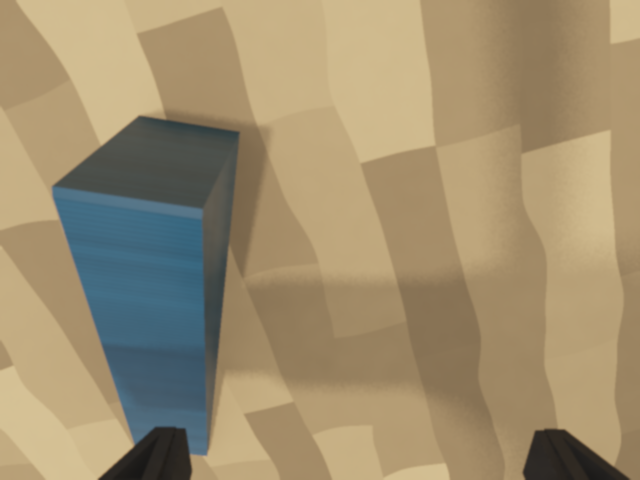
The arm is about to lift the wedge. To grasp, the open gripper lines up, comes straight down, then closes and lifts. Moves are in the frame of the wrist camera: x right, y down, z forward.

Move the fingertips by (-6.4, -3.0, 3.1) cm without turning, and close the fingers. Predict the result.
It's held firmly, and lifts cleanly.

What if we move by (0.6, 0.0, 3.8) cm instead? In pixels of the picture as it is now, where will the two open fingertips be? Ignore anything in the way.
(244, 395) and (495, 396)

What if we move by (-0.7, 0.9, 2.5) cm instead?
(188, 442) and (463, 444)

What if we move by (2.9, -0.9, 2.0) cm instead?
(321, 382) and (607, 384)

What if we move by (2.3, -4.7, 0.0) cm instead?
(294, 236) and (631, 239)
